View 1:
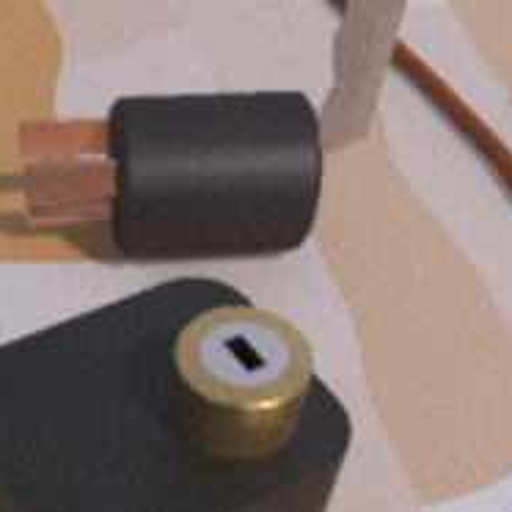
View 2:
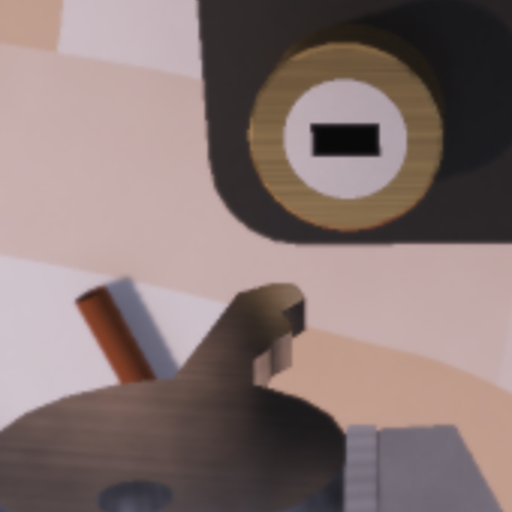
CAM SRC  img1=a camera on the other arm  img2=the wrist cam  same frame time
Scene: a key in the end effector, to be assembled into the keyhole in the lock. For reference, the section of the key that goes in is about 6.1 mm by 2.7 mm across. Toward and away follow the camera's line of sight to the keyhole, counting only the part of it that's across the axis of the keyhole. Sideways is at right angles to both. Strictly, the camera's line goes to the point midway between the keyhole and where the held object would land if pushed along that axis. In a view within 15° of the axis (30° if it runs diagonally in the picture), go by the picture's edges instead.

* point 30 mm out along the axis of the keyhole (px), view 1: [283, 140]
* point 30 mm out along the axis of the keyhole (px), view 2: [312, 239]
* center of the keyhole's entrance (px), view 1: [244, 353]
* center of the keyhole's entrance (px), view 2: [345, 139]
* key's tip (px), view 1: [334, 146]
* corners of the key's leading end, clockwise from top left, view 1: [319, 144], [340, 136], [349, 147], [328, 155]
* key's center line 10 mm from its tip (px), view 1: [358, 54]
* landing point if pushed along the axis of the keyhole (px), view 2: [322, 191]
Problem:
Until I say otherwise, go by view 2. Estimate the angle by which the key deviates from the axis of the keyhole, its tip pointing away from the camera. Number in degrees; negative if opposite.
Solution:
0.9
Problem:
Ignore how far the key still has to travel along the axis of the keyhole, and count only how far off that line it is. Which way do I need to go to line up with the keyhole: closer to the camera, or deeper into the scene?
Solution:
Closer to the camera.
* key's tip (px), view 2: [284, 299]
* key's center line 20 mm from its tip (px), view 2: [220, 398]
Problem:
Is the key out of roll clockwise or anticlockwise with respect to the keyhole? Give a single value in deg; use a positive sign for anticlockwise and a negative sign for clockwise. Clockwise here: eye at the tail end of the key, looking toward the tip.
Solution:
-2.9
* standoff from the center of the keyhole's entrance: 29.3 mm
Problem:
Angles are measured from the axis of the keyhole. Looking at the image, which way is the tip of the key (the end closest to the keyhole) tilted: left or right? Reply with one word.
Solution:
right
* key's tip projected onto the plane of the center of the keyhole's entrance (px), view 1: [286, 351]
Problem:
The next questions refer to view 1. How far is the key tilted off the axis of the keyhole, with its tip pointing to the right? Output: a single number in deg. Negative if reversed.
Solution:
-1.2
